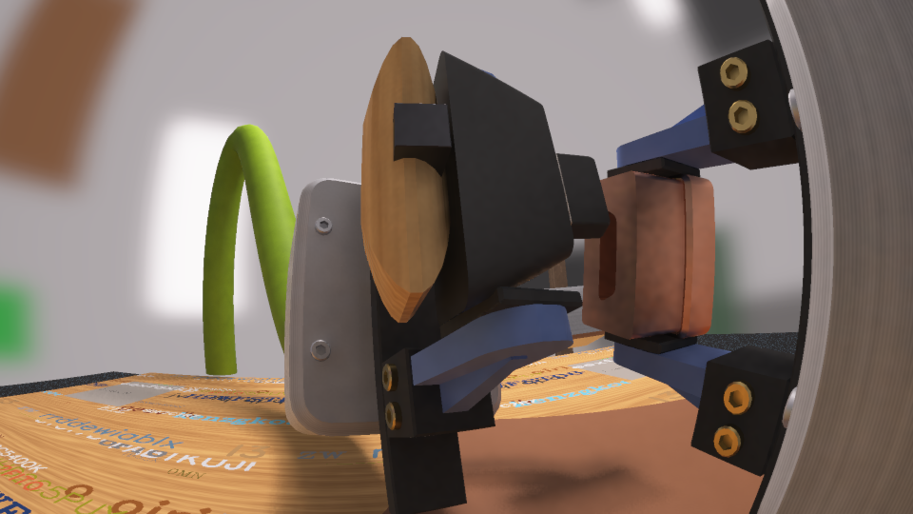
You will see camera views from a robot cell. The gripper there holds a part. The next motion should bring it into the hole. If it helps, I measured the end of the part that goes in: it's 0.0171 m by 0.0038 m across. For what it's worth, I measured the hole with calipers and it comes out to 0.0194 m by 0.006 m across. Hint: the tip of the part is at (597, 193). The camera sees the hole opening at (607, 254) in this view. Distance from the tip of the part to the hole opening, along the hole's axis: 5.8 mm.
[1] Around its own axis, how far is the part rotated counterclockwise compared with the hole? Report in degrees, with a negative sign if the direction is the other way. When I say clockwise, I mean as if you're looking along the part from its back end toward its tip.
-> +17
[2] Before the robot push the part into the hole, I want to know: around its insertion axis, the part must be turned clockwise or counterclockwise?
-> Clockwise
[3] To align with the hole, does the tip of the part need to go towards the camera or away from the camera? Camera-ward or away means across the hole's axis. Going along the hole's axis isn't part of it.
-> Away
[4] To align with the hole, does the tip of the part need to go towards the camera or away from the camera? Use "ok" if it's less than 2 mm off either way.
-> Away
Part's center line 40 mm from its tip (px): (379, 188)
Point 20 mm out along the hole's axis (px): (520, 253)
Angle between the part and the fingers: 73°
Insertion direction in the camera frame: [0.98, 0.01, 0.21]
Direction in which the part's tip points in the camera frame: [0.98, -0.03, 0.21]
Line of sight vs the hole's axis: 54°
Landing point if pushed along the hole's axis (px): (620, 195)
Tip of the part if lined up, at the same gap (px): (584, 254)
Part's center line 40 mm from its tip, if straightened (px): (379, 178)
